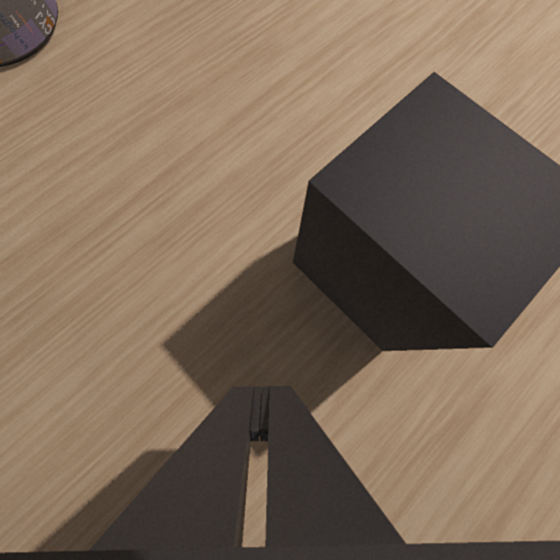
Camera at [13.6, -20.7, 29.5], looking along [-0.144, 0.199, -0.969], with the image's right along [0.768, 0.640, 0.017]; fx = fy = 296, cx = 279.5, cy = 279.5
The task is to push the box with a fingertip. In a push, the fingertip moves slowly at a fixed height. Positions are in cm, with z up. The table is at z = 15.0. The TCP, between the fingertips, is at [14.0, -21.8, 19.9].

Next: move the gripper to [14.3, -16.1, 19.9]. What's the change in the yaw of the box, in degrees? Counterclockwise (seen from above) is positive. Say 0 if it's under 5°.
0

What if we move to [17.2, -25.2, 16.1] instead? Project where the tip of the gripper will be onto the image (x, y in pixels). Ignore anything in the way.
[270, 506]

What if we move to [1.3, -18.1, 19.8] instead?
[77, 95]
